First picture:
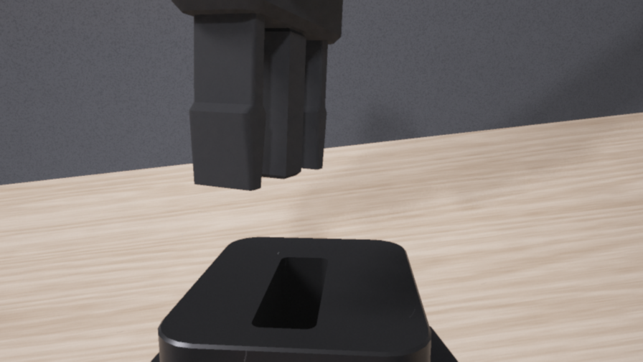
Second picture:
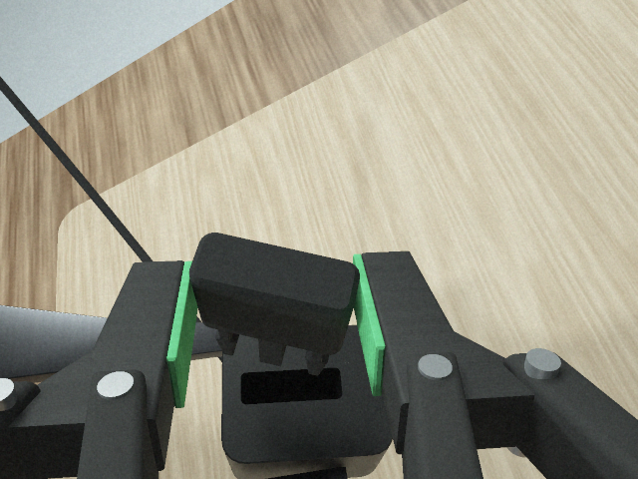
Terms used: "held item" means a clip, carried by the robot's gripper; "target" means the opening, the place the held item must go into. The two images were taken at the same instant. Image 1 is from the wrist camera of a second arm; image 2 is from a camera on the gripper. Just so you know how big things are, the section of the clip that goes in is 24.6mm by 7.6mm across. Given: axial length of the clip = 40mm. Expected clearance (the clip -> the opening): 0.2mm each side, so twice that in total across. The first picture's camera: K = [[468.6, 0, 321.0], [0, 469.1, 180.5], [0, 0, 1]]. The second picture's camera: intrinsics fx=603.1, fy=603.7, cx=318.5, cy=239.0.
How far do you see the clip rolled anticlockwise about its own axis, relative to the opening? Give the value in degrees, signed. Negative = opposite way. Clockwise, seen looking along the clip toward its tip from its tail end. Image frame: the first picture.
-16

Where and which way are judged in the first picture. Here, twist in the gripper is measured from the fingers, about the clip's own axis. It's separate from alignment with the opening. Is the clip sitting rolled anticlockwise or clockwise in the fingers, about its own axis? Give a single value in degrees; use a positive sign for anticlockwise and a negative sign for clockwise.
-16

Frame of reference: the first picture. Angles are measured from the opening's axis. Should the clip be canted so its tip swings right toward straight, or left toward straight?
Right

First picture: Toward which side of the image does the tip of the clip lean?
Left

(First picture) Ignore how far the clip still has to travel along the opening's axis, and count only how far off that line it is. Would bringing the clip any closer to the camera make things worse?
Yes

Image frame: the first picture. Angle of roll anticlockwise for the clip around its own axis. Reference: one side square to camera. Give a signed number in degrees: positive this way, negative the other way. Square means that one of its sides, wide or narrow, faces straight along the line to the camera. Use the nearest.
-27

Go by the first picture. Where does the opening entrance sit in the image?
[295, 286]

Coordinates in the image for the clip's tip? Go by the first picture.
[267, 175]

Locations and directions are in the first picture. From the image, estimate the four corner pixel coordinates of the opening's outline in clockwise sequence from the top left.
[282, 256], [328, 258], [315, 329], [249, 327]

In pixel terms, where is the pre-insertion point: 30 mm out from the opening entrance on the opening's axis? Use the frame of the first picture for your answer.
[294, 76]

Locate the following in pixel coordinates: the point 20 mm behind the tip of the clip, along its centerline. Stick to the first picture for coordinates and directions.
[271, 17]

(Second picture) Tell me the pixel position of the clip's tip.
[274, 348]

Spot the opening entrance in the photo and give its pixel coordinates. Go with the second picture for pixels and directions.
[291, 385]

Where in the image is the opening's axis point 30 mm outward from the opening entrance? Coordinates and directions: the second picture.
[292, 339]

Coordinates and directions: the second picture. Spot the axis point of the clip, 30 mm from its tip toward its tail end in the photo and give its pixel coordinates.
[275, 294]

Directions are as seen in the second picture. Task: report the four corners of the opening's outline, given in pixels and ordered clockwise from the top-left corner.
[240, 372], [339, 367], [342, 398], [240, 404]

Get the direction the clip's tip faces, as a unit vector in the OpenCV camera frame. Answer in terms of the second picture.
[-0.07, 0.49, 0.87]

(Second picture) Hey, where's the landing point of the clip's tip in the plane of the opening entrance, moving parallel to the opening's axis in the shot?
[275, 374]

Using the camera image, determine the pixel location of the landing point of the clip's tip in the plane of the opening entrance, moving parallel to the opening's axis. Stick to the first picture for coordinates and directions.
[269, 296]
